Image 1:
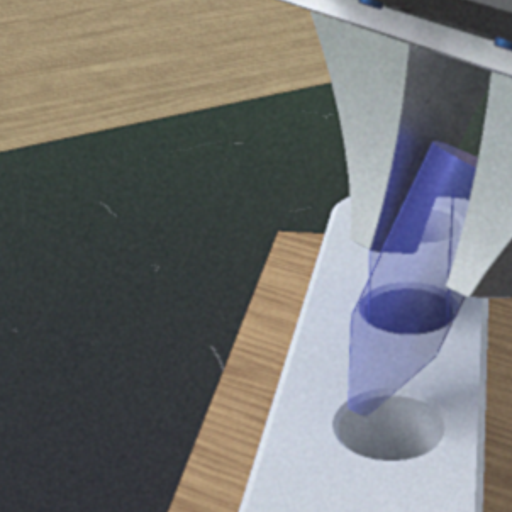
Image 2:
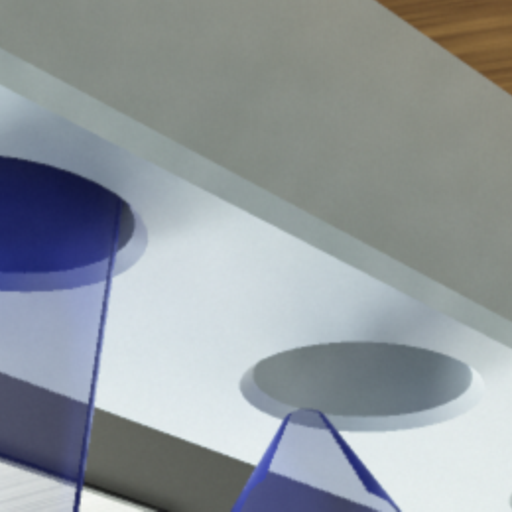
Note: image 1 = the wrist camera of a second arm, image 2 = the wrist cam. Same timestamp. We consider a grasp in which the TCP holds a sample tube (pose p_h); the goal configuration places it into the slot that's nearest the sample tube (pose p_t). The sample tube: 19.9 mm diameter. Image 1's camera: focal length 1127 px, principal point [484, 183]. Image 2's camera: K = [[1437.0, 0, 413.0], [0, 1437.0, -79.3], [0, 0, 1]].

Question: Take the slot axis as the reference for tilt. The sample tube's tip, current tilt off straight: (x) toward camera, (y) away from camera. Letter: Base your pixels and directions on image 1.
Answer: x

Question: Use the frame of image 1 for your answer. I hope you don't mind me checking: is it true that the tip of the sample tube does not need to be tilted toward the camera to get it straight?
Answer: Yes

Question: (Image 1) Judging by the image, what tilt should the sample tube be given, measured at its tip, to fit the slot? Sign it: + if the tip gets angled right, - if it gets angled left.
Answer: 24°

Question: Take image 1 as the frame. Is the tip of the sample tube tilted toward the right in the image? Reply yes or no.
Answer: no

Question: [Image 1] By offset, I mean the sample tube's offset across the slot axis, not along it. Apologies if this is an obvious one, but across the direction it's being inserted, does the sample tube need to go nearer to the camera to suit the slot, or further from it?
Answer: nearer

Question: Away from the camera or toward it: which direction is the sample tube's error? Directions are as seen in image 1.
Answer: Away from the camera.

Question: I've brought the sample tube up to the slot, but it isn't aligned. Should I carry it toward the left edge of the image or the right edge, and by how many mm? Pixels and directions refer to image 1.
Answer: The right edge, 7.0 mm
